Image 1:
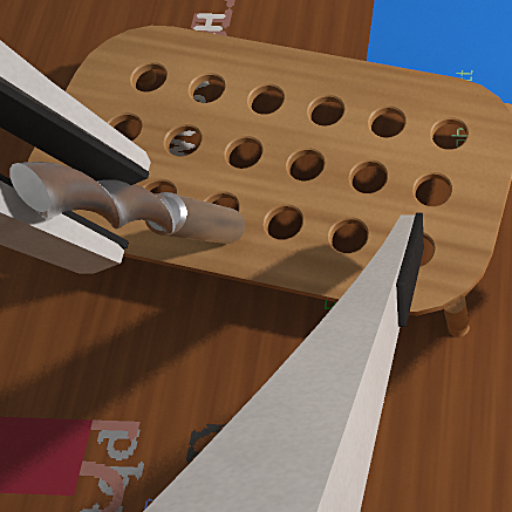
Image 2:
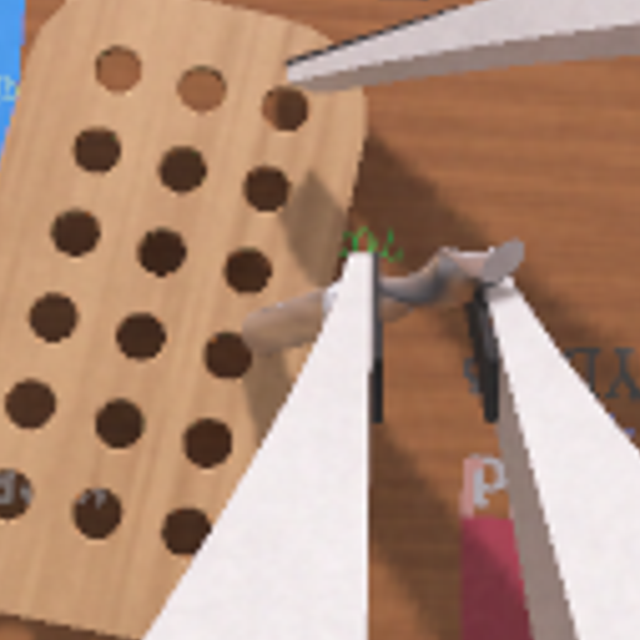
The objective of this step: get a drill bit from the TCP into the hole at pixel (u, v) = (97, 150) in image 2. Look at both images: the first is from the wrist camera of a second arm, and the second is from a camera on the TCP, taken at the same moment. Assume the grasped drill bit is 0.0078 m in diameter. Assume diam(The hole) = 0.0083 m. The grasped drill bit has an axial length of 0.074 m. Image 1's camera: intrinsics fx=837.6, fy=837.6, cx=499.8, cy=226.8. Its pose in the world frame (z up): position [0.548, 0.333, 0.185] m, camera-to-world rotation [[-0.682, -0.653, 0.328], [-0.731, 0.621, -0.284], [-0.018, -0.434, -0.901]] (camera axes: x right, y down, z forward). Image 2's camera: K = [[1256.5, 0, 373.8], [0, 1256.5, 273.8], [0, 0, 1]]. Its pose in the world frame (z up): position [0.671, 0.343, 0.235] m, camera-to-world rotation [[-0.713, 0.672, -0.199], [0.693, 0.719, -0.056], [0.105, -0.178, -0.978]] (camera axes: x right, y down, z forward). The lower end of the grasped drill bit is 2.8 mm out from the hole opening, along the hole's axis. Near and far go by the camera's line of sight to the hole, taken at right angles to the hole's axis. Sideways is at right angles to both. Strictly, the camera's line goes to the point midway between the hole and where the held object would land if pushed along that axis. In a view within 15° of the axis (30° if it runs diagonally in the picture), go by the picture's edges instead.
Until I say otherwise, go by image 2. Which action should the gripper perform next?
Swing the drill bit's top 22° left, pivoting on its leading end. Shift the drill bit 29.1 mm left and 32.1 mm toward the top of the picture. Then slide it straight in.
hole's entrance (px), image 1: (387, 121)
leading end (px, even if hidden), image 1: (228, 226)
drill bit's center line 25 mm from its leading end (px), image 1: (182, 217)
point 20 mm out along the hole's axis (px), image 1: (373, 70)
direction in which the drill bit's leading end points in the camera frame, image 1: [0.03, 0.07, 1.00]
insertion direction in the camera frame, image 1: [0.02, 0.43, 0.90]
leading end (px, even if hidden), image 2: (261, 332)
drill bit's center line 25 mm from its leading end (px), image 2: (325, 314)
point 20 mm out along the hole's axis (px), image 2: (83, 116)
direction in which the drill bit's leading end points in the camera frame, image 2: [-0.47, 0.16, 0.87]
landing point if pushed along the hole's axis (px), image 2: (261, 335)
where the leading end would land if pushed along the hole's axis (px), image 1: (232, 231)
